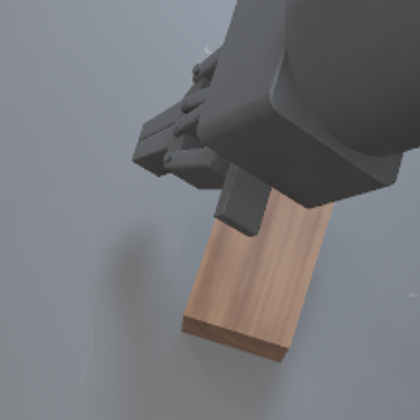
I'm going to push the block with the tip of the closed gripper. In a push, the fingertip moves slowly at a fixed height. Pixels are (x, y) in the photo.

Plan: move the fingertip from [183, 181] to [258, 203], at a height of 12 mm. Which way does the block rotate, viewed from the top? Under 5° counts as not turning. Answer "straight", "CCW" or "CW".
CW
